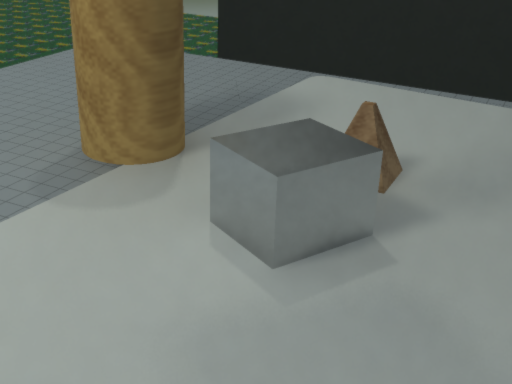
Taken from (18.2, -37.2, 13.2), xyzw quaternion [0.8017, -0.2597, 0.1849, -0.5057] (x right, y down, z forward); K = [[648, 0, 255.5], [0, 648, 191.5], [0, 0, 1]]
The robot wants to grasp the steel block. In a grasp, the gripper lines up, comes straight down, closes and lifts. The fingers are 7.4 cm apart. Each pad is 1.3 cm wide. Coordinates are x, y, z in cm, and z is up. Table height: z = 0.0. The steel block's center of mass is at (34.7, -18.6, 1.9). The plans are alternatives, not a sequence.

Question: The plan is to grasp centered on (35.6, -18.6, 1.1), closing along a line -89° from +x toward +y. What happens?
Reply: It's held firmly, and lifts cleanly.

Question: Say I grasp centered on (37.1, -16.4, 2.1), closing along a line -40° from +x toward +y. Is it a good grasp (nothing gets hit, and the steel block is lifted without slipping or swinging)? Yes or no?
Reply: No
